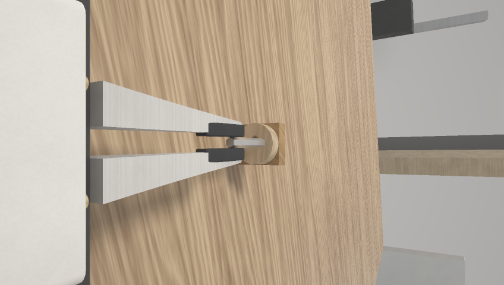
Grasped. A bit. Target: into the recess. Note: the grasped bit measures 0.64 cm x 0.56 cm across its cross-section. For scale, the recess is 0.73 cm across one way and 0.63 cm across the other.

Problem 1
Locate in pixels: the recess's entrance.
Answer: (254, 140)
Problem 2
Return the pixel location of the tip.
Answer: (261, 142)
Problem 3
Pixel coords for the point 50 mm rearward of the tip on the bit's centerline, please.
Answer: (231, 142)
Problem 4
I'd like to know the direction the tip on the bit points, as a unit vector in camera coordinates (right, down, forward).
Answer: [0.37, 0.01, 0.93]
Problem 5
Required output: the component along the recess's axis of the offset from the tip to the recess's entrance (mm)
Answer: 2.6 mm
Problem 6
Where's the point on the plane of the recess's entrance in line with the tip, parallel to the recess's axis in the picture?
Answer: (263, 143)
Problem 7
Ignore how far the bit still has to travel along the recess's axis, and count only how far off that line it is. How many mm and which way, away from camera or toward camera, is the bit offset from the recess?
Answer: 7.4 mm toward the camera.
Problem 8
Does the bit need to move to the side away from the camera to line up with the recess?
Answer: Yes
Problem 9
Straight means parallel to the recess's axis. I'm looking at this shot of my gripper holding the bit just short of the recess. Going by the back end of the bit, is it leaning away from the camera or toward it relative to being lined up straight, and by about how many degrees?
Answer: Toward the camera, 8.0°
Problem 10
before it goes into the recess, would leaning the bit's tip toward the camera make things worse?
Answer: no
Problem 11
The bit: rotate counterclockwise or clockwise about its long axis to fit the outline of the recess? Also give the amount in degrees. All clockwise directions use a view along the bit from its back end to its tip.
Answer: Hard to tell from this view: somewhere between 5.0° clockwise and 26.0° counterclockwise. I'd look again from closer, or from another side.
